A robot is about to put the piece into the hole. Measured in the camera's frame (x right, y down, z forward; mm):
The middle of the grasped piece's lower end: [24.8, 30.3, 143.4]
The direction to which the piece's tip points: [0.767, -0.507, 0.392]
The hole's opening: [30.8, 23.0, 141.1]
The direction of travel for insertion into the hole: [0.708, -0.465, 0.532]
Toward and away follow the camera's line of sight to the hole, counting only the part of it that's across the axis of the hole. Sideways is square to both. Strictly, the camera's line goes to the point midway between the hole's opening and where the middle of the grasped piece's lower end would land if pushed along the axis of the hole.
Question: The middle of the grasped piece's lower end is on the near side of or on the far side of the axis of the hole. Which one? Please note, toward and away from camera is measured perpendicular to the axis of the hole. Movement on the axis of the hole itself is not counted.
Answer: Far side
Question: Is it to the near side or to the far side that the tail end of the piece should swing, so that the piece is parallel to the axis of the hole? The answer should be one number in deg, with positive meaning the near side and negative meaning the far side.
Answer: 9
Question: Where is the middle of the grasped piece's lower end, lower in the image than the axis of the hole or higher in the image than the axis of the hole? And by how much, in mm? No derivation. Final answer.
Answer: Lower, 0.5 mm
